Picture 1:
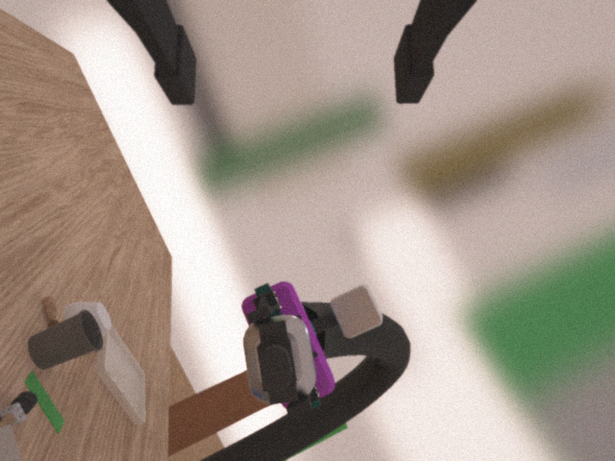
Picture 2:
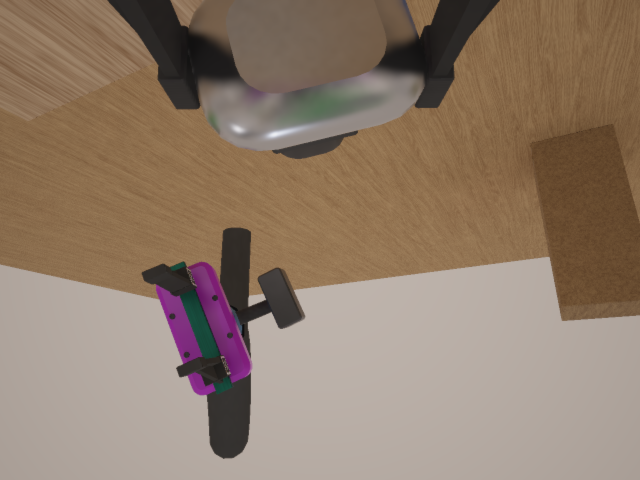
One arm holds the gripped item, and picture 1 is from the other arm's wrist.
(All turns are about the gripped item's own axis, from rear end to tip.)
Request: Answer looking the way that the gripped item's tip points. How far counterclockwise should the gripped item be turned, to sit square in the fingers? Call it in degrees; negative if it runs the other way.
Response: -14

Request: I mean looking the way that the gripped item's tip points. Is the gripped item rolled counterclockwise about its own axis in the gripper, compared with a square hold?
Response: yes

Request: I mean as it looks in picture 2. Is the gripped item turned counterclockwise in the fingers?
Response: yes

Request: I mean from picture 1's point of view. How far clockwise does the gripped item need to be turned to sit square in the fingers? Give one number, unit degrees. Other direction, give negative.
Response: -14
